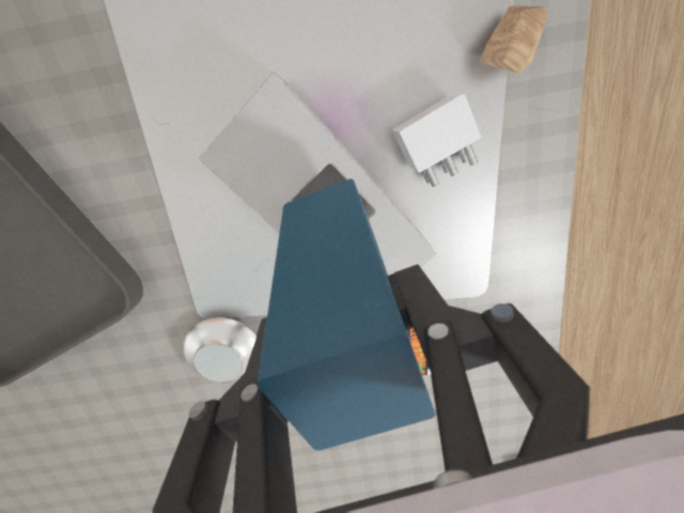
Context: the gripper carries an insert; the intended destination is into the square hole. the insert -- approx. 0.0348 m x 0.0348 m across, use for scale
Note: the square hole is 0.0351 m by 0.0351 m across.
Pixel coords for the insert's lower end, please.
(331, 223)

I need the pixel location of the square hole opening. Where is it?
(329, 210)

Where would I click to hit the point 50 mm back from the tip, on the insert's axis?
(339, 289)

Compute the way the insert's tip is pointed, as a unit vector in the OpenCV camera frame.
[-0.09, -0.55, 0.83]

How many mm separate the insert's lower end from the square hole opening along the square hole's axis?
Hard to tell from nearly end-on: roughly 8 to 27 mm. A side view would help.

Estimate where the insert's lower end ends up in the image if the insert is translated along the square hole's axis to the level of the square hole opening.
(331, 212)

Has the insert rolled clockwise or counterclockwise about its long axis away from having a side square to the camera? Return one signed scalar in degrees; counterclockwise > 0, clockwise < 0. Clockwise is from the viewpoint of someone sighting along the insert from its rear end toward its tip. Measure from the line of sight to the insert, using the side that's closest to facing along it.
15

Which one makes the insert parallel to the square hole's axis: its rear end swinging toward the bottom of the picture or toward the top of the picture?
up

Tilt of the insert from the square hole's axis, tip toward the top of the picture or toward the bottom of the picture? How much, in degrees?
up, 11°

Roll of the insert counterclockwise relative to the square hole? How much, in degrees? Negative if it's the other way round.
-22

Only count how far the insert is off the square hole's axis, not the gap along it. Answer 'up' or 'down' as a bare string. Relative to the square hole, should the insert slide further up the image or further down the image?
up

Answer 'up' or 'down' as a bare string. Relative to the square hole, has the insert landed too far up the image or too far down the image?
down

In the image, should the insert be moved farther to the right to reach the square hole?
No

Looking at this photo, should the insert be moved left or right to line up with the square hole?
It should be moved left.

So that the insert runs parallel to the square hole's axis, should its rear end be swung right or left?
left

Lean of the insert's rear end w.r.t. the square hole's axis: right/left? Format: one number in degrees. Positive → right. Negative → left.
4
